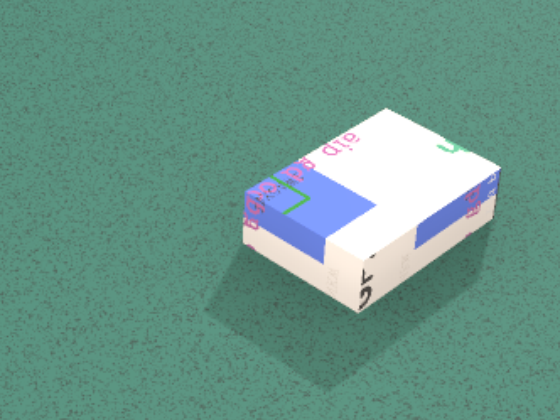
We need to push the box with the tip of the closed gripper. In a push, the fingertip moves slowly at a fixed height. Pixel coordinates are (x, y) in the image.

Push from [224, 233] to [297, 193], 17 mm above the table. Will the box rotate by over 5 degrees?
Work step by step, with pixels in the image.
In the image, it goes mostly right.
The center of mass is at [373, 204]. Projected to the push's height, it's at [374, 196].
The push's line passes above the center of mass.
Pushing right, above the center of mass, turns it clockwise.
Answer: Yes
